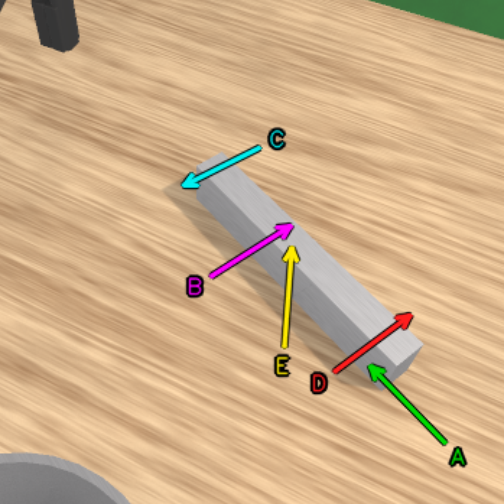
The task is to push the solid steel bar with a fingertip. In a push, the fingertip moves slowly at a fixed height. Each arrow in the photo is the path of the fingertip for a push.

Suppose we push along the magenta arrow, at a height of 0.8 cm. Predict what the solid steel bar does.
It slides, and turns clockwise by about 25° (seen from above).
